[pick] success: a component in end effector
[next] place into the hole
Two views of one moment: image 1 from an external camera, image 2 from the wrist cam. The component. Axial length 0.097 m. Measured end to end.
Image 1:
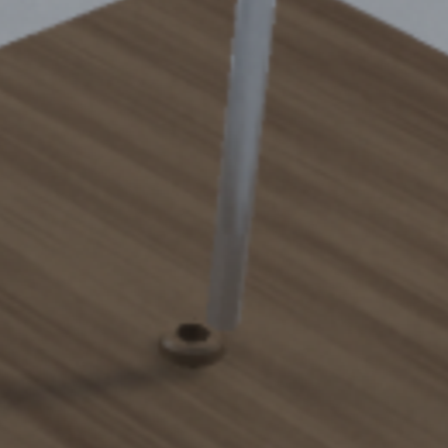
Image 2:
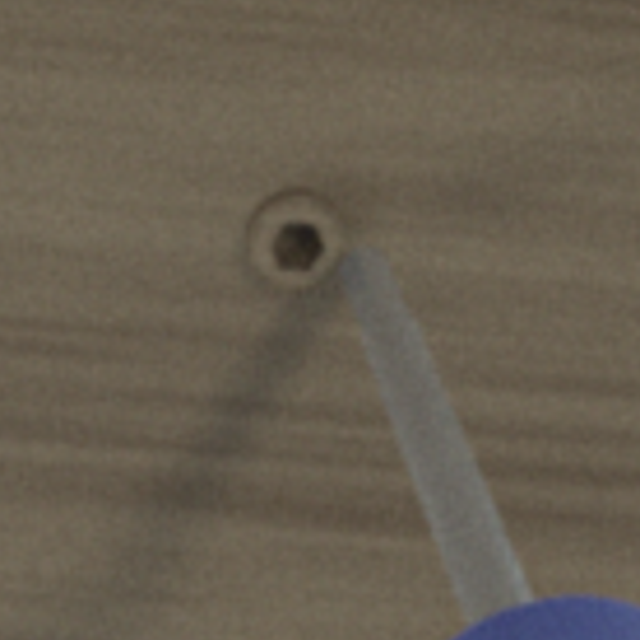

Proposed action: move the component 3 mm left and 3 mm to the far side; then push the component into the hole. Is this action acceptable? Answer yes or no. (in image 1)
No. Swing the component's tail end 2° left and 2° to the far side, pivoting on its leading end. Then make that move, and slide it straight in.

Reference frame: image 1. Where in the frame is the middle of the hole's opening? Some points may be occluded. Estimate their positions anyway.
[192, 333]

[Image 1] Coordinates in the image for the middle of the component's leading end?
[223, 323]

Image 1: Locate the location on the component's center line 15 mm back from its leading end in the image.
[238, 175]

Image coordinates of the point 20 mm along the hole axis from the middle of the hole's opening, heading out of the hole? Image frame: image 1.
[203, 131]

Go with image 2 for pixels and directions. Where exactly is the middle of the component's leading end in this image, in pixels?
[363, 269]

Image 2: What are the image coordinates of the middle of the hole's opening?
[297, 247]

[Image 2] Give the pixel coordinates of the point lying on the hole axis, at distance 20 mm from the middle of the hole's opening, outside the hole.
[325, 380]

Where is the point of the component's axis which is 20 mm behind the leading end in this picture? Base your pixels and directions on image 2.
[419, 407]

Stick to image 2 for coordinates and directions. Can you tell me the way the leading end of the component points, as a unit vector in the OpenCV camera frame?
[-0.01, -0.55, 0.84]

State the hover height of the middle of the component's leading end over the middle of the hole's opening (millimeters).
3

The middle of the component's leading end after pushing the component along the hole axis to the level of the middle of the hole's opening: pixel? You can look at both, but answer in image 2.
[359, 252]

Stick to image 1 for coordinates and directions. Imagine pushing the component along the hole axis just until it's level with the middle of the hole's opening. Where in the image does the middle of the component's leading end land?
[221, 350]

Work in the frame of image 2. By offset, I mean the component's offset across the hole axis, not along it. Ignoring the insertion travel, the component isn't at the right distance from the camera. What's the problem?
It's too far from the camera.
